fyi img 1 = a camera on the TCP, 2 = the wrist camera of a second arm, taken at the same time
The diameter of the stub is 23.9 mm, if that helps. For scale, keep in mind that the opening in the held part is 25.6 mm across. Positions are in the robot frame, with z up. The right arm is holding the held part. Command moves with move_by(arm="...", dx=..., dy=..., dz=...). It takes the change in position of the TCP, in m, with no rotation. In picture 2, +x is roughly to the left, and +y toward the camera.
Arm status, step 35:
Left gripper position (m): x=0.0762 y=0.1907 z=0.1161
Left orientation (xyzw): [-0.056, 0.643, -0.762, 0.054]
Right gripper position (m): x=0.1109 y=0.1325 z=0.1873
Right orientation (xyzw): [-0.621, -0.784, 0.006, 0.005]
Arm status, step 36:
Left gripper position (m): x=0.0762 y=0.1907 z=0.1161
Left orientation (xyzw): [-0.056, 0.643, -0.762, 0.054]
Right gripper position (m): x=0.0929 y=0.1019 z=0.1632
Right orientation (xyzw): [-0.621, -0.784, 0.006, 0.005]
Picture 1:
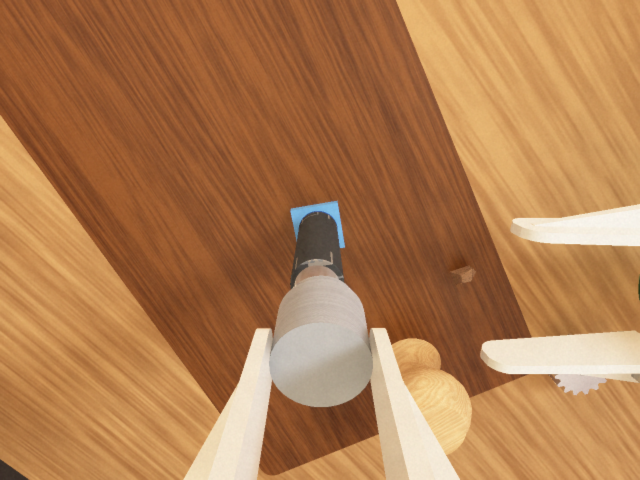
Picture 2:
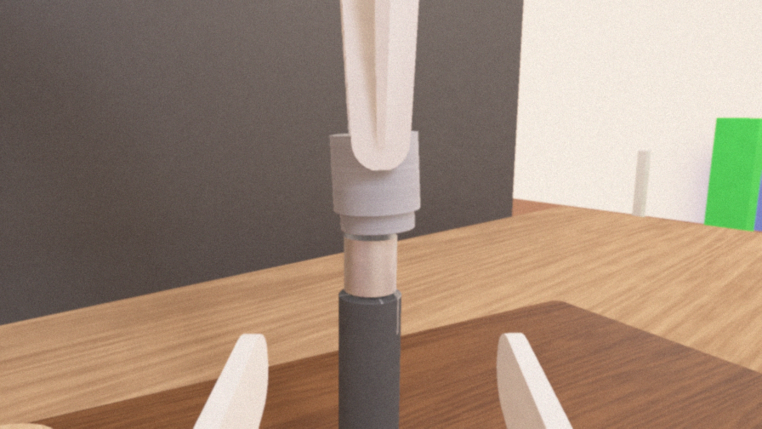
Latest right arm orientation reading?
[-0.621, -0.784, 0.006, 0.005]
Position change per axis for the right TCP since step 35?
x=-0.0180 y=-0.0306 z=-0.0241
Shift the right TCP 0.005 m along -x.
move_by(arm="right", dx=-0.0050, dy=0.0000, dz=0.0000)
